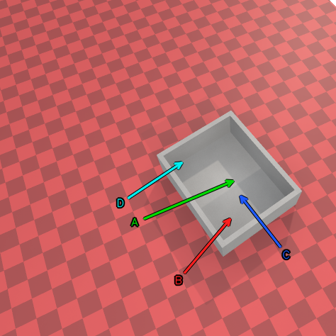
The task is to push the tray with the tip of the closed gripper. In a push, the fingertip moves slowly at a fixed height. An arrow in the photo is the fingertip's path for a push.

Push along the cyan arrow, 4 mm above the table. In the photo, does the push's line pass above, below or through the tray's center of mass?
Above it

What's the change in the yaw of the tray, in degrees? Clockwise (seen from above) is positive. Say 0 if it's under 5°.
15
